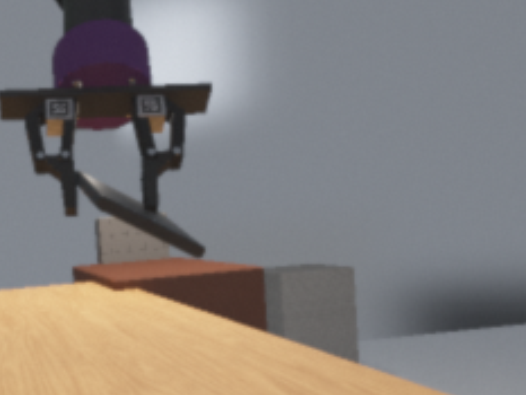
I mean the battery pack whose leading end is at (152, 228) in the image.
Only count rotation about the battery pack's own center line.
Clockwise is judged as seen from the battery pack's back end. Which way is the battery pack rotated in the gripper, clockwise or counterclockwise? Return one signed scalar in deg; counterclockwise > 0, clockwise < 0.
29

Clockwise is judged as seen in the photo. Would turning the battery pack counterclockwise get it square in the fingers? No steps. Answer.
Yes

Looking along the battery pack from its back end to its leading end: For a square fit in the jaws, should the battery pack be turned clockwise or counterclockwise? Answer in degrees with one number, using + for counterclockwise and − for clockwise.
-29

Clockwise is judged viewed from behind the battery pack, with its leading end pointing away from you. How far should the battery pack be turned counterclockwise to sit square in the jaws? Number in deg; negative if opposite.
-29
